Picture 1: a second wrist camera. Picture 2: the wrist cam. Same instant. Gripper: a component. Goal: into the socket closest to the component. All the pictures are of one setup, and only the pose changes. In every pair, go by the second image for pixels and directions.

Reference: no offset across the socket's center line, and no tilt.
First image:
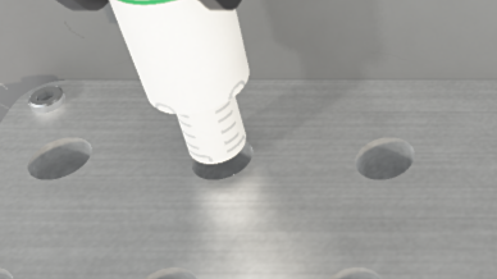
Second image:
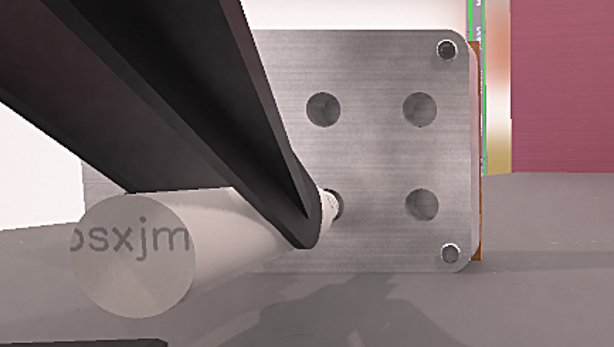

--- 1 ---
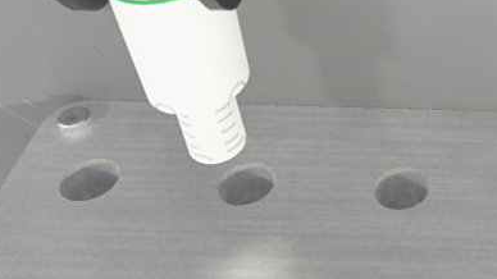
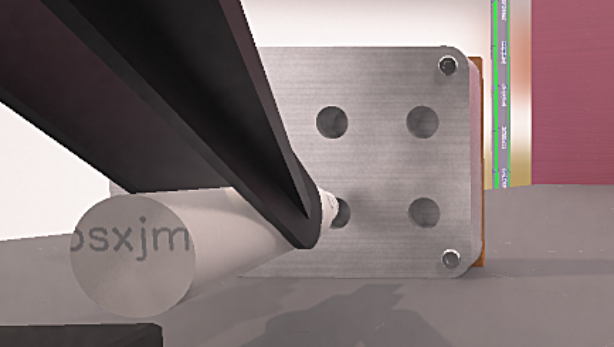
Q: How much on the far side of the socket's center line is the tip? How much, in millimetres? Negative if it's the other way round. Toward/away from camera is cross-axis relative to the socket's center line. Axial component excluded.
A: -2.0
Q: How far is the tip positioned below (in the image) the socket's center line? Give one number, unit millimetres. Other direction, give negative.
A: -2.3
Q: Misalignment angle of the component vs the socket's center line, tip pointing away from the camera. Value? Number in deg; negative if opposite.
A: 2
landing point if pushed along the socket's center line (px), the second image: (339, 203)

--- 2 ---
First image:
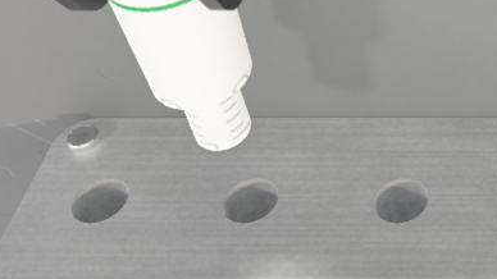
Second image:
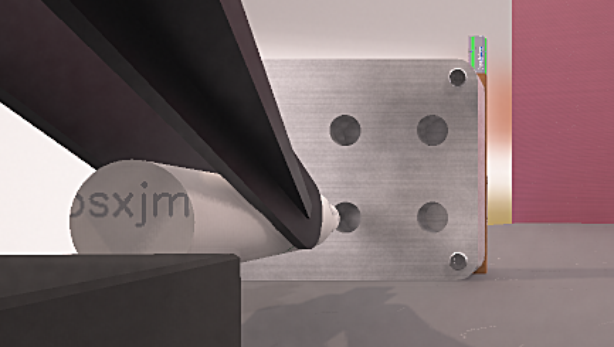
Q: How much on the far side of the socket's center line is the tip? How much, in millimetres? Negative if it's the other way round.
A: -0.1
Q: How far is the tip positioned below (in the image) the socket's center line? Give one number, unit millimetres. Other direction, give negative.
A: 0.0
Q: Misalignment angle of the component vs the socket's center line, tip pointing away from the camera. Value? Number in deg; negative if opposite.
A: 0
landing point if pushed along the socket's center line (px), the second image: (345, 217)

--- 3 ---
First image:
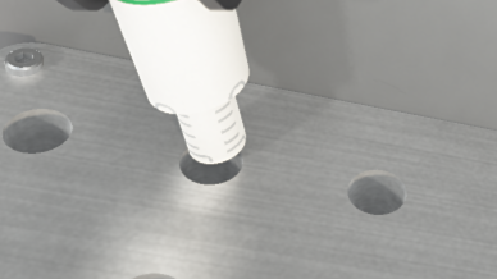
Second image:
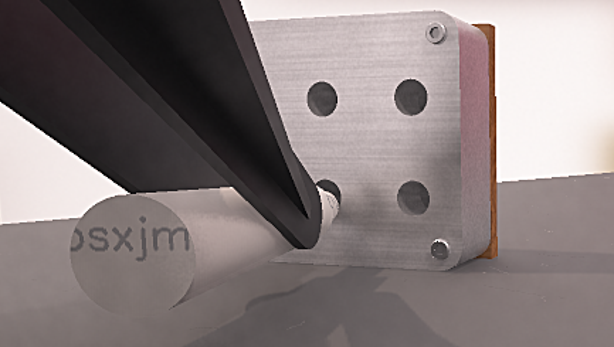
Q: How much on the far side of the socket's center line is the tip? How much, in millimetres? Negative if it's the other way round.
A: 0.5
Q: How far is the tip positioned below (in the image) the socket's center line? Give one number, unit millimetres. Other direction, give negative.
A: 2.5
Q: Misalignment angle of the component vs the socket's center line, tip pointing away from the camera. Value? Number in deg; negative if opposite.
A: 15
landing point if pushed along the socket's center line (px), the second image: (325, 206)
